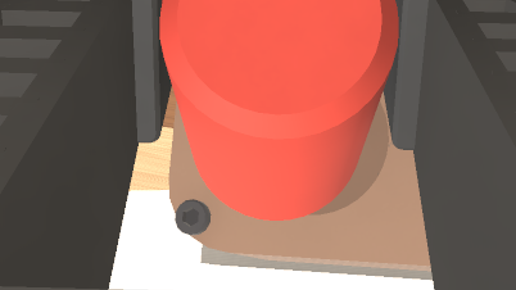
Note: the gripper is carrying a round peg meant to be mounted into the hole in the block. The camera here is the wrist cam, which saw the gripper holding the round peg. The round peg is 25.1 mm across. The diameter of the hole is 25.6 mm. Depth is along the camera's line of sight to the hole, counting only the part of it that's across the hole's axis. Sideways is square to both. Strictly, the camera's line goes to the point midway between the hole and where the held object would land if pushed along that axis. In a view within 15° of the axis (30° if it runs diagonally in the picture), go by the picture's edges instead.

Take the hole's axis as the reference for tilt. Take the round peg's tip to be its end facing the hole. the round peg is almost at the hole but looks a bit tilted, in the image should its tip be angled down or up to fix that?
its tip should be angled up.
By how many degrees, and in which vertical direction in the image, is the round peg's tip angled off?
13° down
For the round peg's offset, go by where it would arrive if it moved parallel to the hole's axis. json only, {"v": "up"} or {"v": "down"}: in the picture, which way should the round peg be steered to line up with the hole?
{"v": "up"}
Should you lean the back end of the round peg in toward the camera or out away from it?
away
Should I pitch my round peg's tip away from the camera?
No.
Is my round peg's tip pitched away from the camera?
Yes.
